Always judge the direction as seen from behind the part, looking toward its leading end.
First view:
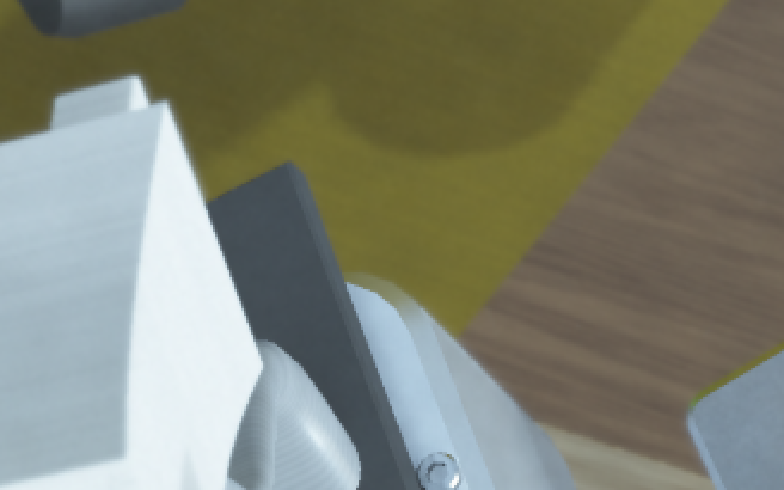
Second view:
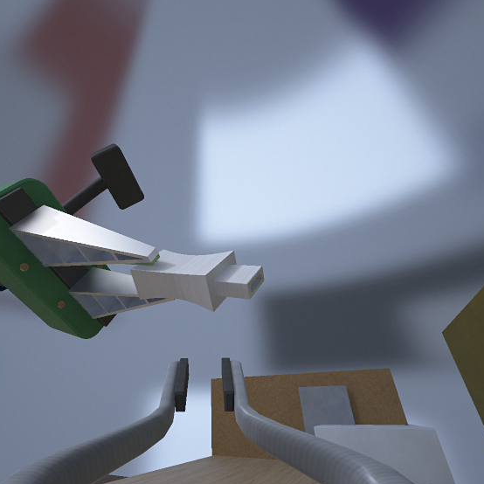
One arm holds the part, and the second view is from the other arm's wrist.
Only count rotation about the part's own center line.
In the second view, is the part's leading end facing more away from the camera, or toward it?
Toward

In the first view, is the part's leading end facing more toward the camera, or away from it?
Away

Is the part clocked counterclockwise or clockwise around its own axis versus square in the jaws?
Counterclockwise
